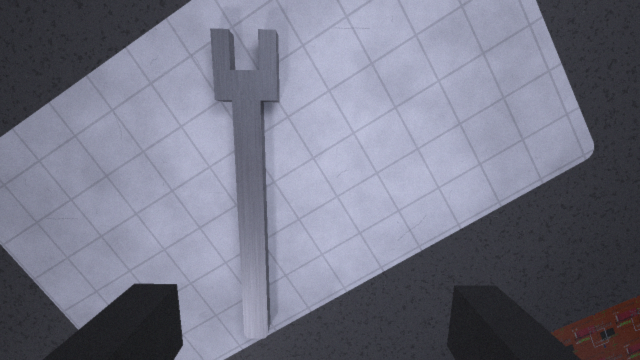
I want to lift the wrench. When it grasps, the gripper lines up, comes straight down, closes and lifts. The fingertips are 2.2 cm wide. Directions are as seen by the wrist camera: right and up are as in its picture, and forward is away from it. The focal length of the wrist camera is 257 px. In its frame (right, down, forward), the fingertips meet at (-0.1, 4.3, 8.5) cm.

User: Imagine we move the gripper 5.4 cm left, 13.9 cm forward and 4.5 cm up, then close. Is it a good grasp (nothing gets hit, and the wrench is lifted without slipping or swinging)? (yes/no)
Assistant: yes
